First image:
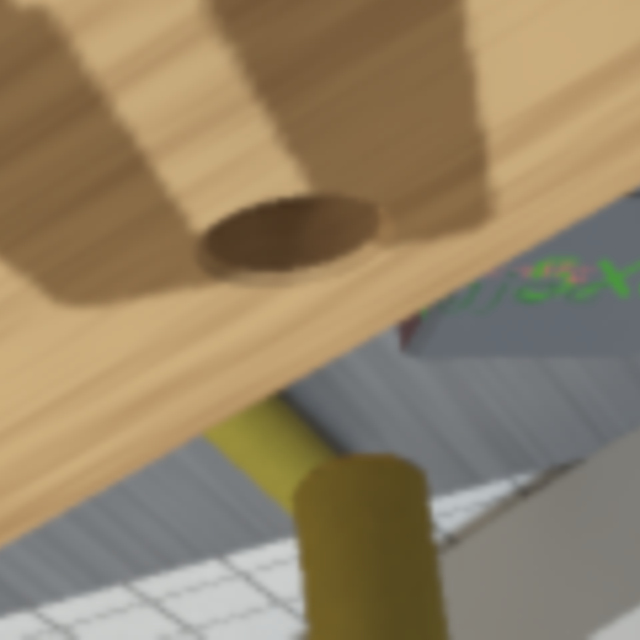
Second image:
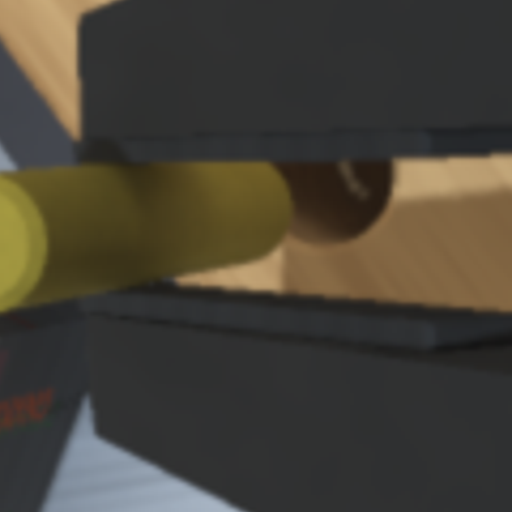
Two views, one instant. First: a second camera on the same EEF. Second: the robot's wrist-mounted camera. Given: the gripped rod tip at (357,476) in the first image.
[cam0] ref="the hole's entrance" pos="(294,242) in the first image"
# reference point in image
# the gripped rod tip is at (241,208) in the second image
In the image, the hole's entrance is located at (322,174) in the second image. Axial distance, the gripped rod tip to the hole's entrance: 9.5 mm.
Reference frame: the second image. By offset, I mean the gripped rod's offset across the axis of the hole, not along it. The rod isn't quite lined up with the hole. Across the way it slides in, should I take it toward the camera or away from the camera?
toward
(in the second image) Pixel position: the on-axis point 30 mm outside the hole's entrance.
(95,199)
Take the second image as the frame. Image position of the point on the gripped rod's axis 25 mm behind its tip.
(29,237)
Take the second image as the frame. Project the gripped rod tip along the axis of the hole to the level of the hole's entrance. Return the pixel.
(304,200)
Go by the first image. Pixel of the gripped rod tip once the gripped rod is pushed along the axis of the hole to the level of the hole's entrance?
(328,246)
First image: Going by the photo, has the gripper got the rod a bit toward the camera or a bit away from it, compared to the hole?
A bit away from the camera, 0.8 mm.
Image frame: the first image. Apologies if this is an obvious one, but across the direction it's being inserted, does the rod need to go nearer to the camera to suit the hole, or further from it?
nearer
